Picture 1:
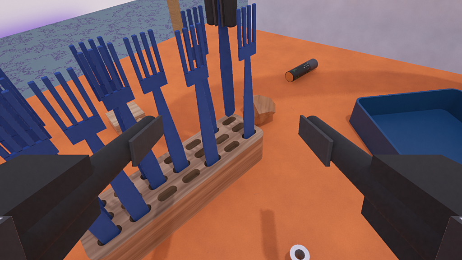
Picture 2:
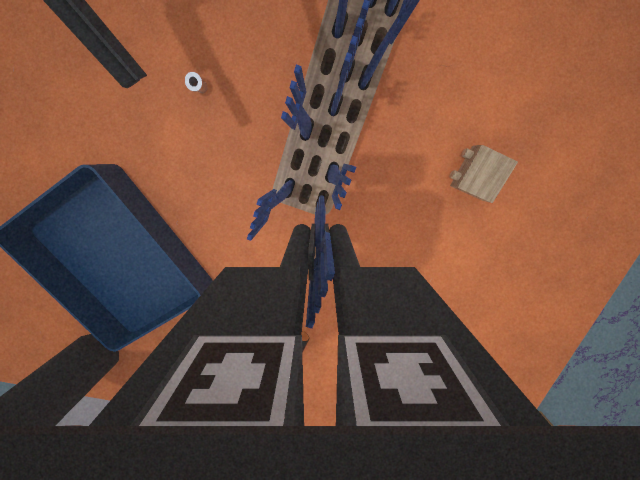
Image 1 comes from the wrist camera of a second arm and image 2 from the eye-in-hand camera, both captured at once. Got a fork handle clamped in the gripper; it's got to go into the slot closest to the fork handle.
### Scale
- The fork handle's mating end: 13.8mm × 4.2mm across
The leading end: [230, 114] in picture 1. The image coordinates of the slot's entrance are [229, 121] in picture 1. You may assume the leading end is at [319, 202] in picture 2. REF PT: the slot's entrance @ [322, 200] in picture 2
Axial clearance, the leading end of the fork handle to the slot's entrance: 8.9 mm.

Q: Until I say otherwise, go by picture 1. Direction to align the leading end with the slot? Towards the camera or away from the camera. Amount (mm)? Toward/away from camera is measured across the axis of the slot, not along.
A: away, 0.4 mm

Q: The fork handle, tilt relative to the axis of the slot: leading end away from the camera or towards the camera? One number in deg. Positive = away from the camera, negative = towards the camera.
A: 0

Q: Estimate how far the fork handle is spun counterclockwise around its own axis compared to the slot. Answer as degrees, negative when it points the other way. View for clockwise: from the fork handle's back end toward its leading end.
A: 0

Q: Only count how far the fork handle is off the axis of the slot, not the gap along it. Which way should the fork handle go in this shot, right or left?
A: It should go left.

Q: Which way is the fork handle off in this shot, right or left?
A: It's off to the right.

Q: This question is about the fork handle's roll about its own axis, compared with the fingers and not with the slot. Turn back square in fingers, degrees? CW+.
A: -20°

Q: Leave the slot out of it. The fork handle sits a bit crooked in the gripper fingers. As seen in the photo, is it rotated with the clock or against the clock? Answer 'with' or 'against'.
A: with

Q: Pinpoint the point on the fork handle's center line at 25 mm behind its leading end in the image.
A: [228, 96]

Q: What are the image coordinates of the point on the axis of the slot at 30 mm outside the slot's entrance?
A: [226, 99]

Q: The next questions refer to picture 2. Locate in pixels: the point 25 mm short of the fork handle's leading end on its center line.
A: [319, 207]

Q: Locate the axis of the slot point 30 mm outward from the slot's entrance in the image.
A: [322, 206]

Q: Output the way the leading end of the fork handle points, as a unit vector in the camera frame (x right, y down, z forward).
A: [0.00, -0.31, 0.95]

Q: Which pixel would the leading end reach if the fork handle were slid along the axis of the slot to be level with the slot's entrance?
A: [319, 200]

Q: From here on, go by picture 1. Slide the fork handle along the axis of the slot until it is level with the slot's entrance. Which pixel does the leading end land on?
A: [230, 121]
